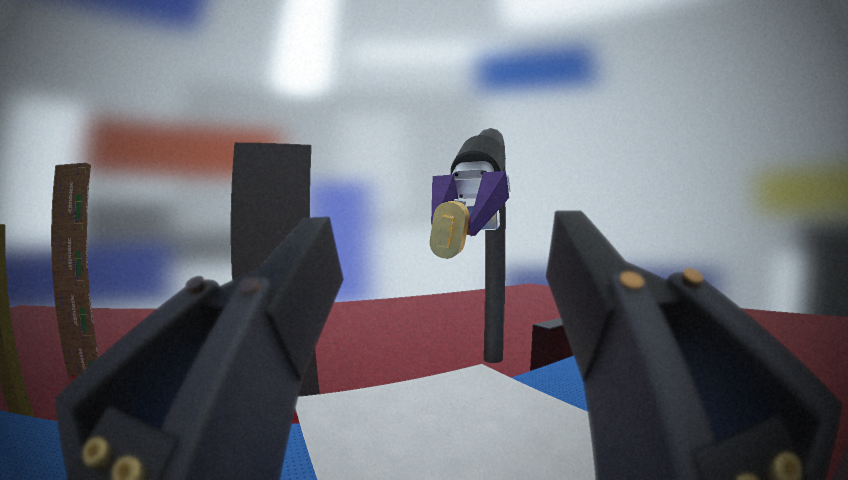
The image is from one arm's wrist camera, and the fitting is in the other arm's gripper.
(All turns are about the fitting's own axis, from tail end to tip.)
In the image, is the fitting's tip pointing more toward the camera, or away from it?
Toward
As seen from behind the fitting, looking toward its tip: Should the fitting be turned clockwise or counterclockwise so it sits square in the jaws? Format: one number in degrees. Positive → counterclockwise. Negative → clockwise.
-14
